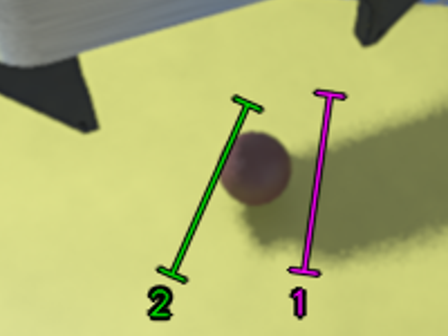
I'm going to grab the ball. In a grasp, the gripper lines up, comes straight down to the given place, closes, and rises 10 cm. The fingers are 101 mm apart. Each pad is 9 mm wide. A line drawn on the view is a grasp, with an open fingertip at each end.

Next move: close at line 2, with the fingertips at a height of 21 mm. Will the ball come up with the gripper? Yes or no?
No
